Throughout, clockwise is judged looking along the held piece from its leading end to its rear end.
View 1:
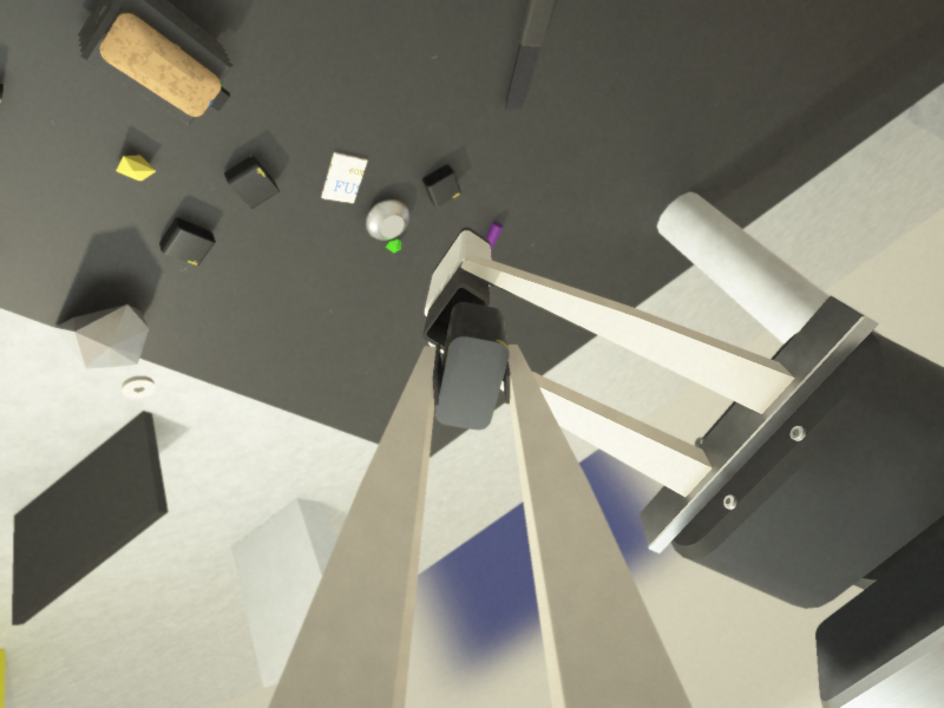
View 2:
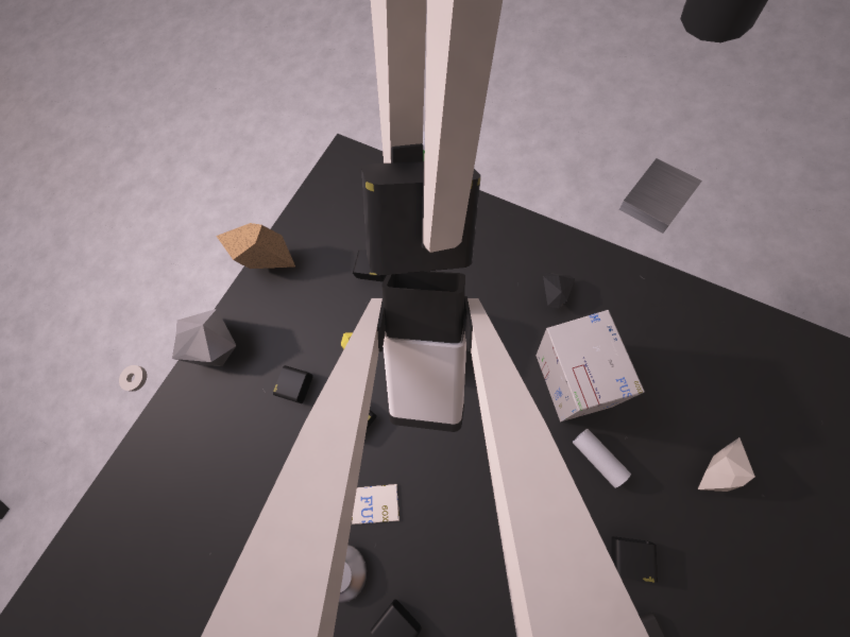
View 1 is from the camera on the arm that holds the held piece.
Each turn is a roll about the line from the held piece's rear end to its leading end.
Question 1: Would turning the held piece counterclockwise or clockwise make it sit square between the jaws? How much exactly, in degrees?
Clockwise, 13°
